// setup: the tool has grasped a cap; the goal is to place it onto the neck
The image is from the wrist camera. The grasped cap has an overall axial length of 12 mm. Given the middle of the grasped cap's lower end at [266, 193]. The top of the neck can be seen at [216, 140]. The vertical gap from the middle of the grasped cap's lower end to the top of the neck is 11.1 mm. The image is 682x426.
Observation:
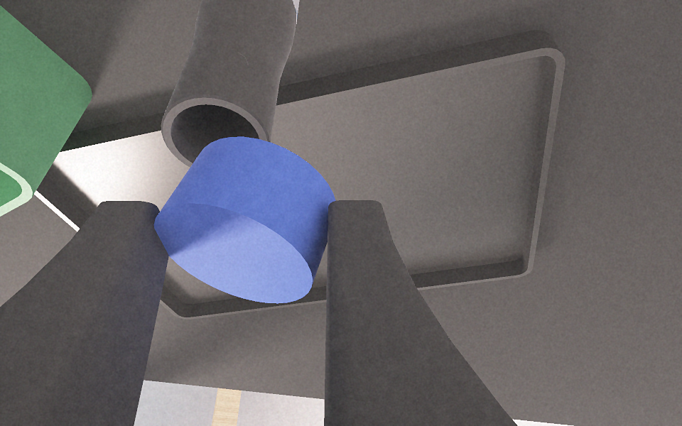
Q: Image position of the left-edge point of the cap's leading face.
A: [197, 163]

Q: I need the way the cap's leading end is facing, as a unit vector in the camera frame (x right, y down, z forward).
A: [0.26, -0.75, 0.61]

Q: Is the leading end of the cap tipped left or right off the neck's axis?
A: right

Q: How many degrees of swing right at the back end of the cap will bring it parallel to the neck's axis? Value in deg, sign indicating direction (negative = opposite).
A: 14.2

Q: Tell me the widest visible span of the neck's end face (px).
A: 112 px

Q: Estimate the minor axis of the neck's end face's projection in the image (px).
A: 79 px

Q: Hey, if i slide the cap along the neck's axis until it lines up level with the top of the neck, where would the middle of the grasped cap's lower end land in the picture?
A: [273, 141]

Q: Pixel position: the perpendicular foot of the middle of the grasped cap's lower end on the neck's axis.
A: [202, 192]

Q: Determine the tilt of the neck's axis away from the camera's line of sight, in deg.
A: 42.7 degrees

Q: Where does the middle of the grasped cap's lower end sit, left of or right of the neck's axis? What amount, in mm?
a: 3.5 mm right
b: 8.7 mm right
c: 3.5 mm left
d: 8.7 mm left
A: b

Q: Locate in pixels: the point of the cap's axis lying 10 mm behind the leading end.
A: [238, 249]

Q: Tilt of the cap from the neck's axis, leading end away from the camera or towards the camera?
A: towards

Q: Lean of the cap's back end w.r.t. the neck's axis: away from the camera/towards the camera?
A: away
